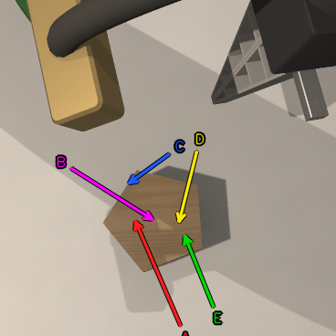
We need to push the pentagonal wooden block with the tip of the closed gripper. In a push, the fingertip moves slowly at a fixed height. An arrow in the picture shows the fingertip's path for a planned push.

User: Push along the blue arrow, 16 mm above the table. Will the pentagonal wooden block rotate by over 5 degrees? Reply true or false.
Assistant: true
